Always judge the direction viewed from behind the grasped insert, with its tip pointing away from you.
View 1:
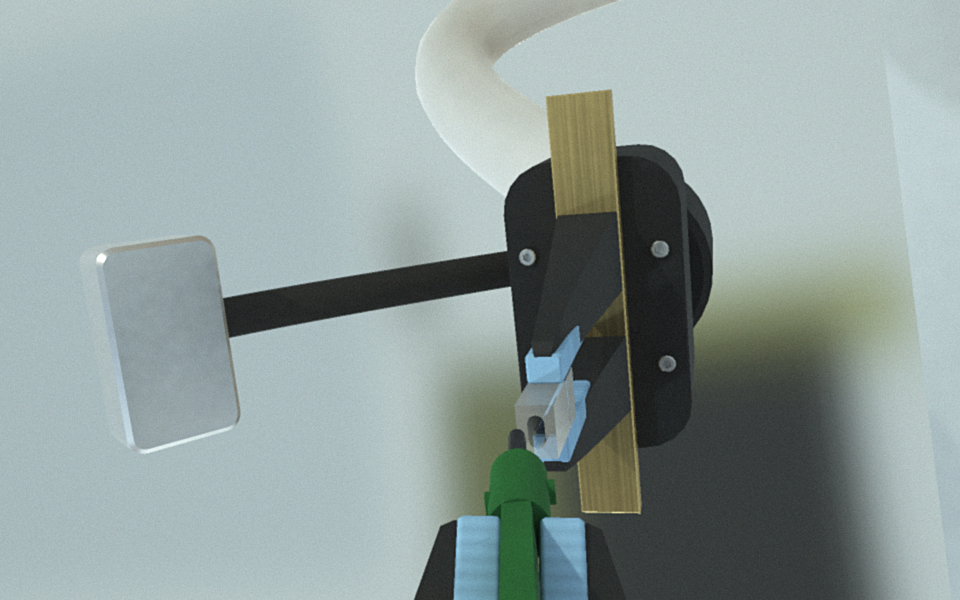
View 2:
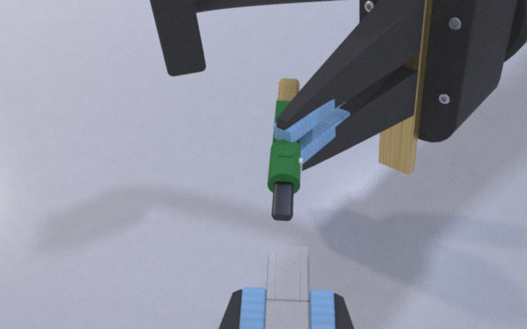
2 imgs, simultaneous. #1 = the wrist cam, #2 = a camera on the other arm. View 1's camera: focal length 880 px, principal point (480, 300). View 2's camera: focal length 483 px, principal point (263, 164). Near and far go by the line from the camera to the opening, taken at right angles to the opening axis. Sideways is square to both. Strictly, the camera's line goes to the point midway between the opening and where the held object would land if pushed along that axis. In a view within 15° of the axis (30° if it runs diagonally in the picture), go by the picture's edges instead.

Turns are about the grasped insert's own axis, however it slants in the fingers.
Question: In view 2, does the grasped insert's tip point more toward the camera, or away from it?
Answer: toward
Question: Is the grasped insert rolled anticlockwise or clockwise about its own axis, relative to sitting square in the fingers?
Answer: anticlockwise
